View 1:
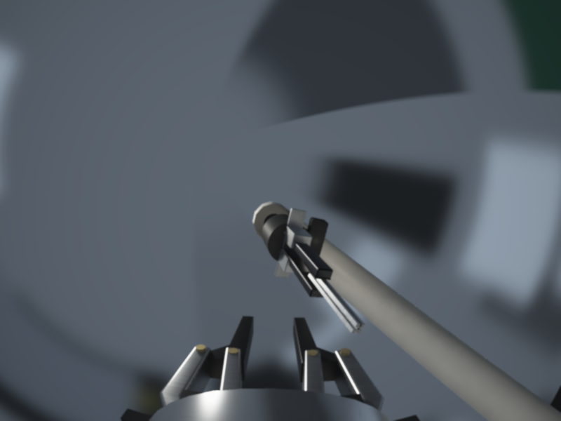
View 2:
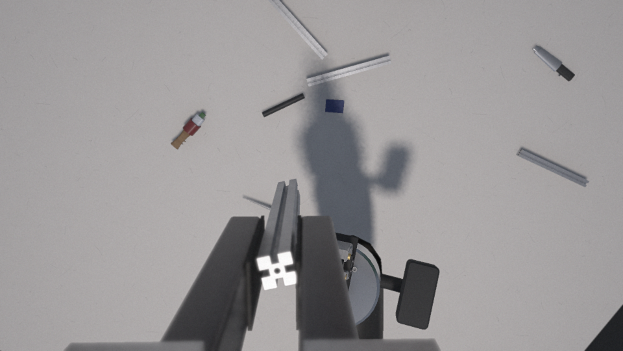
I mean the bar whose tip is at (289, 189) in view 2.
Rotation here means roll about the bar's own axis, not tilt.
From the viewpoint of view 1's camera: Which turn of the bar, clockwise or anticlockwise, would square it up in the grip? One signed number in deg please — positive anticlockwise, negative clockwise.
+12

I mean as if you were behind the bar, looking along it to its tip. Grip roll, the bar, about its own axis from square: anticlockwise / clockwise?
Anticlockwise

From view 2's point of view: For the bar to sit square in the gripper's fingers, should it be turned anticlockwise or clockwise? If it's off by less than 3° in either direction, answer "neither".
Clockwise
